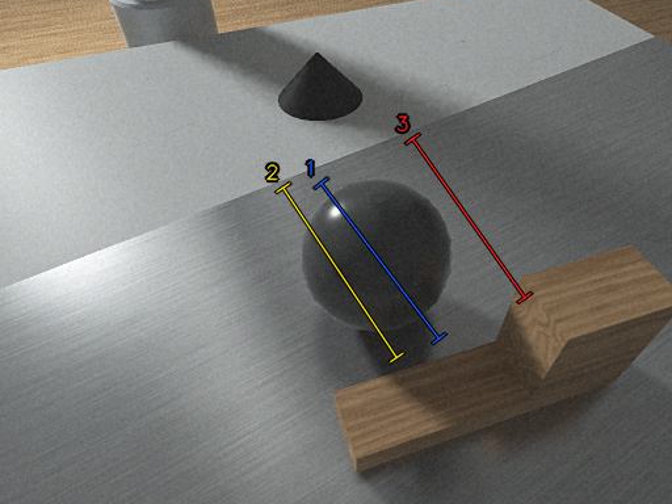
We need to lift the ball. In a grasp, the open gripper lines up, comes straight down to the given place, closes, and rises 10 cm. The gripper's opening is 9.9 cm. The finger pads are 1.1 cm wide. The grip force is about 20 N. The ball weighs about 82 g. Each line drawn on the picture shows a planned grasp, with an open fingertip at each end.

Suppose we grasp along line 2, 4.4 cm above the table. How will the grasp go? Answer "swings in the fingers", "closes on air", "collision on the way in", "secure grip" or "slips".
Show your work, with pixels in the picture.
Open fingertips: (283, 187) and (396, 357)
Way in: clear.
The fingers overlap it by 1.5 cm from their tips.
They meet a corner or a slope.
That's too steep for friction to hold.
Answer: slips
